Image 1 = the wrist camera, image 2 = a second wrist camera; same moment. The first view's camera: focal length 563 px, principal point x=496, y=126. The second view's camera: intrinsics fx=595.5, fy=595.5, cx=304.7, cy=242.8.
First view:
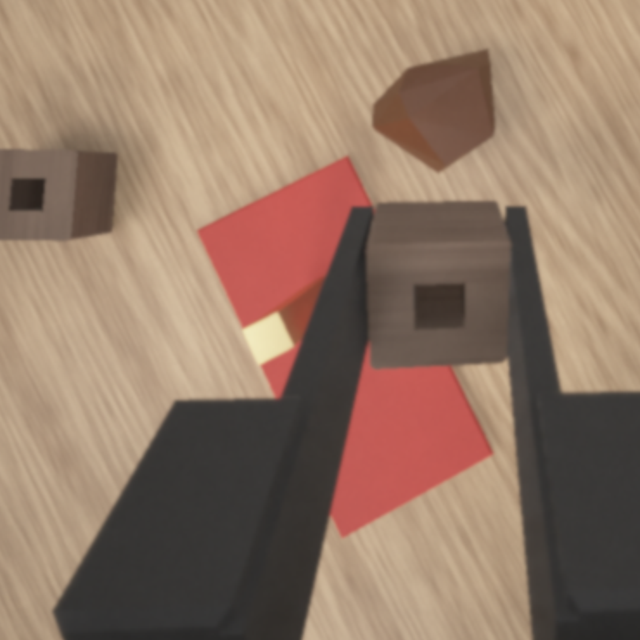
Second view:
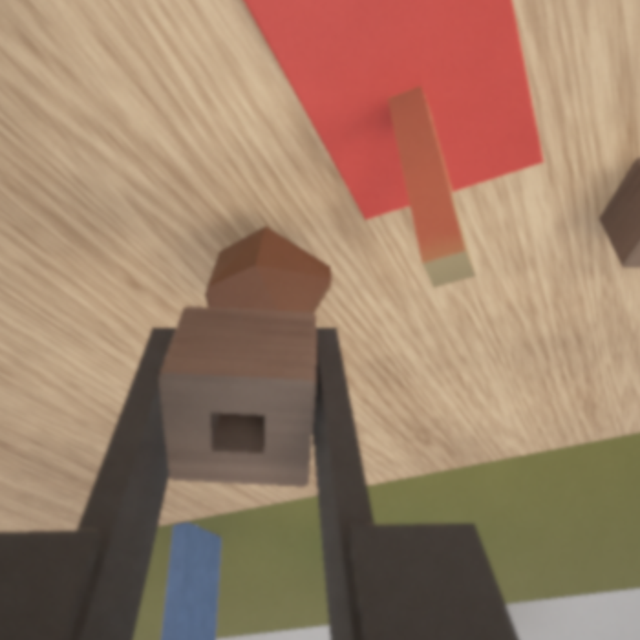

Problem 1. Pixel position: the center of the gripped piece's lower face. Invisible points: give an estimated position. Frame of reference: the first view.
x=437, y=256

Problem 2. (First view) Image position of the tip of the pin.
x=268, y=338

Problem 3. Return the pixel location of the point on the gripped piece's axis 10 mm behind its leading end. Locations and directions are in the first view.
x=438, y=281

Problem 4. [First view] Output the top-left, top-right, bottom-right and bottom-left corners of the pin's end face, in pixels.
x=242, y=330, x=277, y=312, x=293, y=346, x=258, y=364

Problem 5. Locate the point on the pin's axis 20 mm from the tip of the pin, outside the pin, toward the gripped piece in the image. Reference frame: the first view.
x=229, y=370

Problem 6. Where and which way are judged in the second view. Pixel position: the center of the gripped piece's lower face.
x=249, y=360

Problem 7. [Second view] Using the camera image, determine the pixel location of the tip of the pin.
x=449, y=270

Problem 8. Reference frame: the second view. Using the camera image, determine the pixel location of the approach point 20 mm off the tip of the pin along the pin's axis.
x=472, y=366

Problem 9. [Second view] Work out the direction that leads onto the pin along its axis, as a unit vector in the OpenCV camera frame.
[-0.03, -0.75, 0.66]

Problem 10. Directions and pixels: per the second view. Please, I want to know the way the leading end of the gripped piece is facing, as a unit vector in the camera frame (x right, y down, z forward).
[0.02, -0.48, 0.88]

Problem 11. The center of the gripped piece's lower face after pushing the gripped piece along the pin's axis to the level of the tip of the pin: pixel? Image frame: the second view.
x=250, y=326

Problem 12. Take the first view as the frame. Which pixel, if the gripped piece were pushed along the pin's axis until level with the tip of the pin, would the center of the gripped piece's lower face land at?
x=439, y=250

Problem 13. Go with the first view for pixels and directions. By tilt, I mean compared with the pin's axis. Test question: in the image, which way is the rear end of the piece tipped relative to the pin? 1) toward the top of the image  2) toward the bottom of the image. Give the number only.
2

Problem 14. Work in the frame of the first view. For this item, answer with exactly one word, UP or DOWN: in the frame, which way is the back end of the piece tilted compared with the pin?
DOWN

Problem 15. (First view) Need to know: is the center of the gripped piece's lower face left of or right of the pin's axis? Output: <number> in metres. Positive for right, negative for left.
0.0368

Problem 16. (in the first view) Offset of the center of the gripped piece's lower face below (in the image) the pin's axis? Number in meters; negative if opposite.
-0.0184

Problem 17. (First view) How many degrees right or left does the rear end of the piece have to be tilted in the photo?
4° left.

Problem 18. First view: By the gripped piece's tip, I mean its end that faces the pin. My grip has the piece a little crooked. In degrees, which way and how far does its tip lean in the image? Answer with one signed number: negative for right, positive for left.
4°

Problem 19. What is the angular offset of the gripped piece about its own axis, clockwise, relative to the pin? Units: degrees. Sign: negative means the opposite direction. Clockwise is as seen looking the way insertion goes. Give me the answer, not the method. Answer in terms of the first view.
27
